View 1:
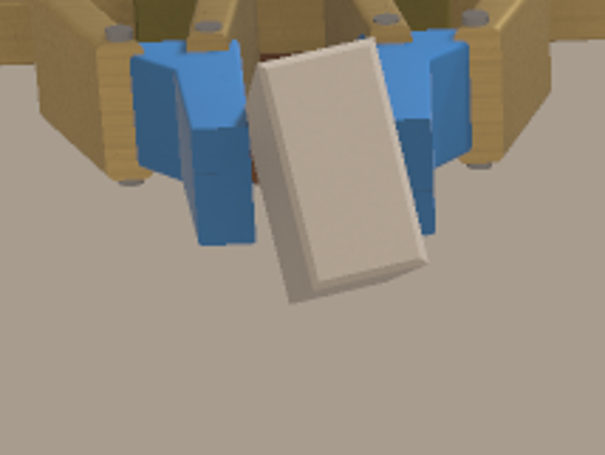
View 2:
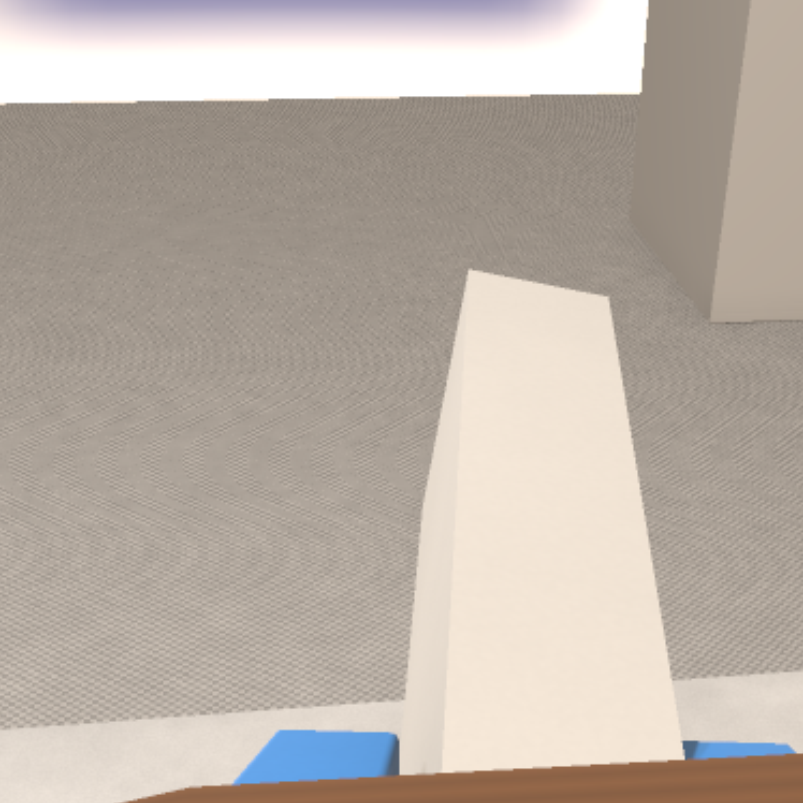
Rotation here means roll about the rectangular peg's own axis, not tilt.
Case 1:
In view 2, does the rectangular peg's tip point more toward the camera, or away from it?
Away
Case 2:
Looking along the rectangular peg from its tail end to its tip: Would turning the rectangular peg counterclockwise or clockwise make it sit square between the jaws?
Counterclockwise
